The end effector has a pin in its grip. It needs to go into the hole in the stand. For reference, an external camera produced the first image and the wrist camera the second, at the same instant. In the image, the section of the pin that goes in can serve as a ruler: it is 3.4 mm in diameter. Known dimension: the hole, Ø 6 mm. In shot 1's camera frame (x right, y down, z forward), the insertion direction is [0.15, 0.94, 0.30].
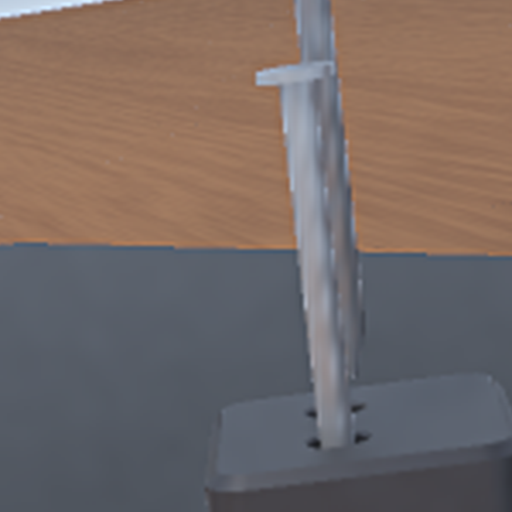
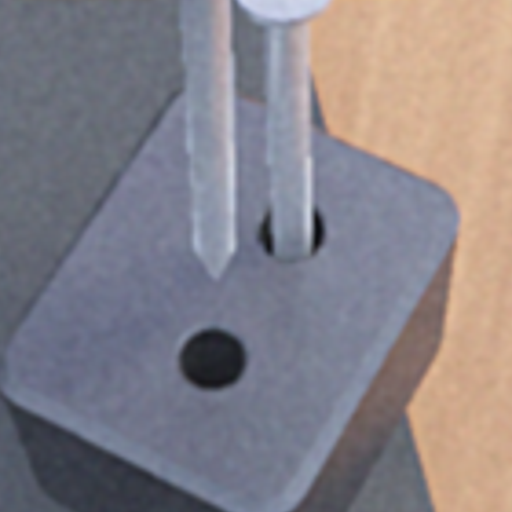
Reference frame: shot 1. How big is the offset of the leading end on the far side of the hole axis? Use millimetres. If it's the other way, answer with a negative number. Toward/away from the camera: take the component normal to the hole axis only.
-5.2

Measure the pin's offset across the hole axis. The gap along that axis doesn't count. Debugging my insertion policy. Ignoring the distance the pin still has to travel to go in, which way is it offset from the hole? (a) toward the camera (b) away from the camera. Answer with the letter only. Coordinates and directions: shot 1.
a

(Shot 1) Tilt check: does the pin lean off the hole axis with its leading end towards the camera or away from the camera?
away

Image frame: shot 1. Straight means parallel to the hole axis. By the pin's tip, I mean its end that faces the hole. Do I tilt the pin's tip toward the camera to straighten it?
Yes.

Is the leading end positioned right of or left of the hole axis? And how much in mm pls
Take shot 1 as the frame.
right, 2.3 mm

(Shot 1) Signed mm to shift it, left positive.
2.3 mm
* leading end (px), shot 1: (354, 377)
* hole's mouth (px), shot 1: (334, 409)
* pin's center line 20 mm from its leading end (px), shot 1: (332, 178)
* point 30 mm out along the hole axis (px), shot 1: (300, 112)
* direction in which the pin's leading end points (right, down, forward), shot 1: [0.16, 0.92, 0.36]
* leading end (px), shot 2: (216, 276)
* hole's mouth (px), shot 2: (212, 356)
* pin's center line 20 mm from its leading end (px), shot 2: (210, 135)
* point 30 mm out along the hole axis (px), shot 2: (187, 171)
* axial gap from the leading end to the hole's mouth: 4.0 mm
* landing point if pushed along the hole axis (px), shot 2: (218, 298)
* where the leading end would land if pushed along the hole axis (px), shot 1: (359, 417)
